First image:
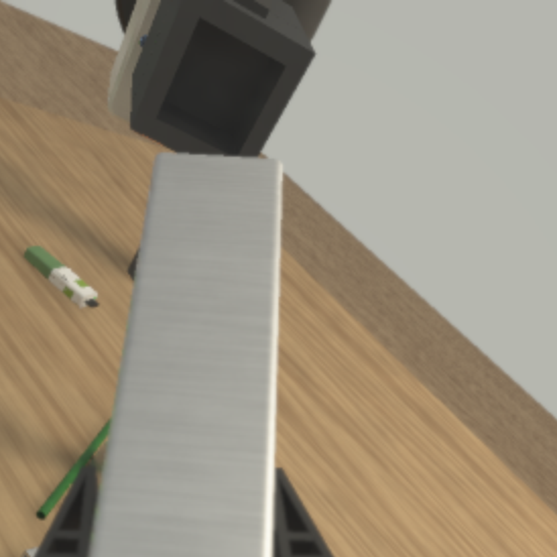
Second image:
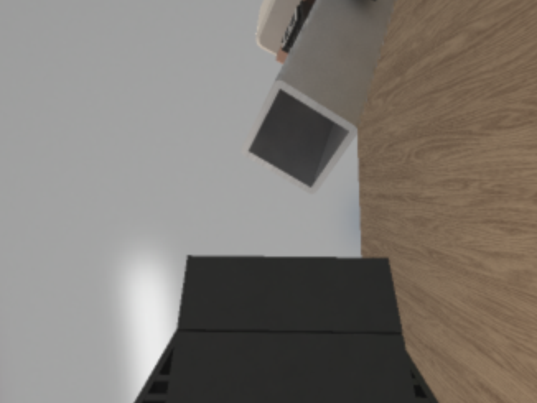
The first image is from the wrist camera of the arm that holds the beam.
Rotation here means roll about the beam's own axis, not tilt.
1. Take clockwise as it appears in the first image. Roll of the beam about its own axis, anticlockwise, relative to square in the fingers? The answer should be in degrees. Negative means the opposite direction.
1

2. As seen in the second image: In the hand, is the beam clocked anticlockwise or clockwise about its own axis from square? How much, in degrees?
clockwise, 1°
